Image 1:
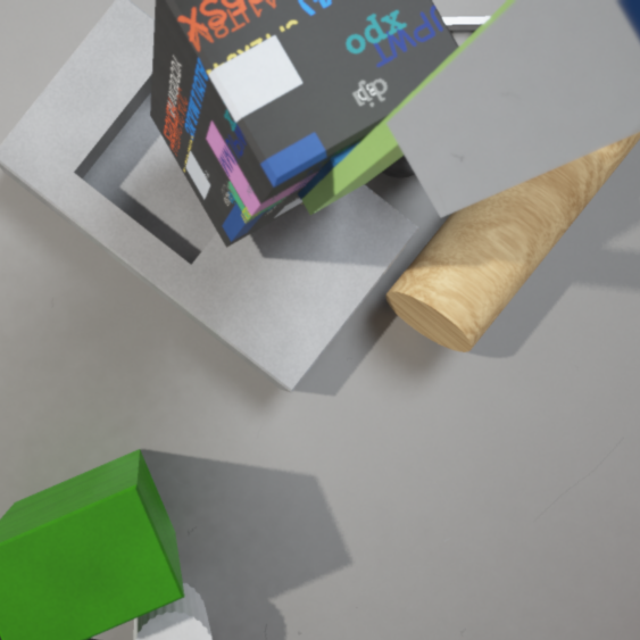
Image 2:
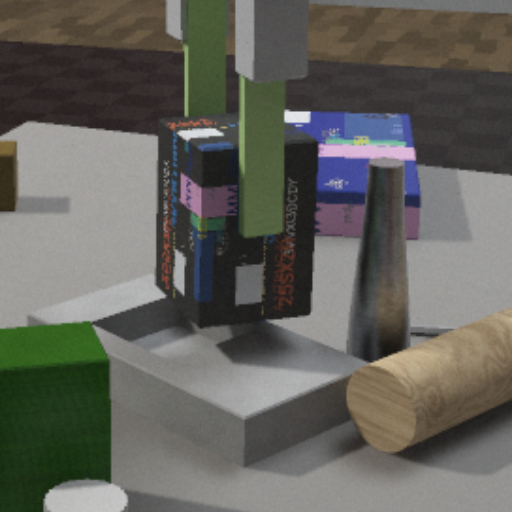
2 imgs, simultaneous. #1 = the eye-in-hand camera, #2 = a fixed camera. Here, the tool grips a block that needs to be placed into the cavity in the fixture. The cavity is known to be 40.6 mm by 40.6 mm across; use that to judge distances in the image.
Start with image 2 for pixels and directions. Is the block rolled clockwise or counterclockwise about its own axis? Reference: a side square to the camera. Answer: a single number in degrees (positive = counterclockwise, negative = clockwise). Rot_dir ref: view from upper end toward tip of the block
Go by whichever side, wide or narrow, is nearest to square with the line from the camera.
24
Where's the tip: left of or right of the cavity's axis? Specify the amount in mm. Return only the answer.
Right, 18.8 mm
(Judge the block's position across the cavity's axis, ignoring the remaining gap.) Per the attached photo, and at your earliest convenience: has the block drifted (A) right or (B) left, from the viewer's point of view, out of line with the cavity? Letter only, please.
A
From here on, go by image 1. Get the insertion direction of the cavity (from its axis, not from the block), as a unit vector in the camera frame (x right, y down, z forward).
[-0.01, 0.01, 1.00]
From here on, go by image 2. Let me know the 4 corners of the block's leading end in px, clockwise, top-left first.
(158,288), (259,276), (306,315), (199,328)
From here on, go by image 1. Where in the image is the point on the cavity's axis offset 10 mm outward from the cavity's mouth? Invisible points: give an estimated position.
(180,148)
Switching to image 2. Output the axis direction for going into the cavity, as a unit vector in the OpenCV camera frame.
[0.02, 0.96, 0.28]
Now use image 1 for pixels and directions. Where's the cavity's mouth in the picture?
(178,160)
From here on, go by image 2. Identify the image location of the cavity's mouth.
(174,325)
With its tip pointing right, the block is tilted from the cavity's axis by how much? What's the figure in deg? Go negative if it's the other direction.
-1
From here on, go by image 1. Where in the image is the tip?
(253,145)
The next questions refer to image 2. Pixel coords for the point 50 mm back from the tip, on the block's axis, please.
(235,155)
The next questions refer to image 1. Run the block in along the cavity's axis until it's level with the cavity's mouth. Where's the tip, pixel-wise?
(247,156)
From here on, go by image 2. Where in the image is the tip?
(231,301)
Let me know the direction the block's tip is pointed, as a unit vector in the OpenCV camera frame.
[0.00, 0.96, 0.27]
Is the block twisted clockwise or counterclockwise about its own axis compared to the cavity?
Clockwise
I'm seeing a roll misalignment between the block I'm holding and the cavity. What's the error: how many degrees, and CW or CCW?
22° CW
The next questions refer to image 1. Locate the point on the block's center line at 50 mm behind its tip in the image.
(303,52)
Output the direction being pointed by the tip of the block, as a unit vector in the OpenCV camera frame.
[-0.03, 0.03, 1.00]
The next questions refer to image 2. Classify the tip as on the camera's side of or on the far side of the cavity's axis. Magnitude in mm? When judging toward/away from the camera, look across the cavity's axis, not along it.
Camera's side, 1.5 mm
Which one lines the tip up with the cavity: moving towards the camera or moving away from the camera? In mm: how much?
Away, 1.5 mm
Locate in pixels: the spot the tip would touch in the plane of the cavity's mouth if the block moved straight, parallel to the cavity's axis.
(230,328)
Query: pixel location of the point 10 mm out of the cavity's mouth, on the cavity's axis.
(174,297)
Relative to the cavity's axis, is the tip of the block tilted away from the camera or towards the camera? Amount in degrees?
Towards, 1 degree
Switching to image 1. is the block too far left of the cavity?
no
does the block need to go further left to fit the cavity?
yes
